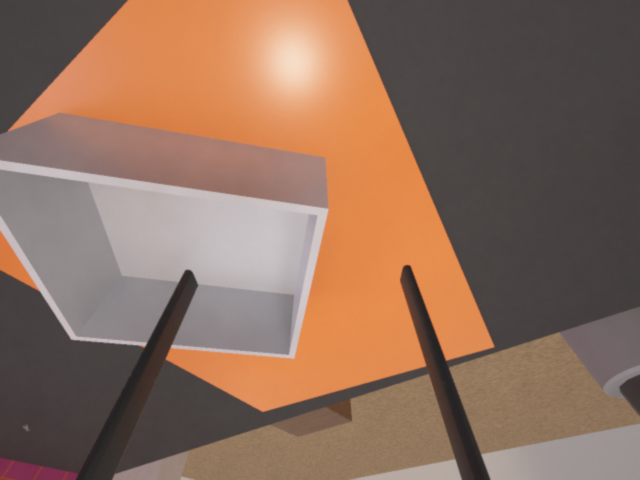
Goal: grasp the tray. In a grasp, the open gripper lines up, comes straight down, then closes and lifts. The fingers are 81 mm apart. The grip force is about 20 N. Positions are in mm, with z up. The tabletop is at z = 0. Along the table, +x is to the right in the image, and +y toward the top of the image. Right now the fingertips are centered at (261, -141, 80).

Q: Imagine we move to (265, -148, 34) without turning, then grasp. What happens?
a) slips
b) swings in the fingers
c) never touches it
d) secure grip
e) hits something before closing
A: d

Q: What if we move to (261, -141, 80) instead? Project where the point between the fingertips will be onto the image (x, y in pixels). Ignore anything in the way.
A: (298, 274)

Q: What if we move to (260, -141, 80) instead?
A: (297, 274)

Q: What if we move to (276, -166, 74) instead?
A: (334, 302)

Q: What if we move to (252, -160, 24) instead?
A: (289, 229)

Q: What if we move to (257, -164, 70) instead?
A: (294, 293)

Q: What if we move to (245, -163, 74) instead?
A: (266, 299)

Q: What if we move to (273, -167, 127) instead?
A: (332, 432)

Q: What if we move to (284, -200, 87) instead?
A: (348, 365)
